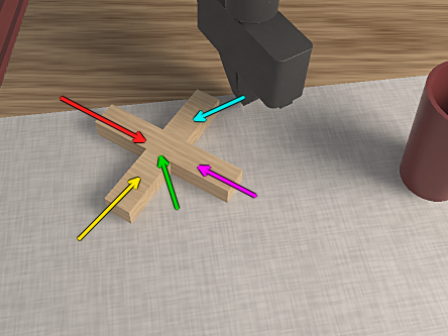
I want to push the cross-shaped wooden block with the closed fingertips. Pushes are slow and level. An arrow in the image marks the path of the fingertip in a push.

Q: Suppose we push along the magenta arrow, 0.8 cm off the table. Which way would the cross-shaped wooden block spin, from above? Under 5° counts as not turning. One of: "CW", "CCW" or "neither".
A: neither
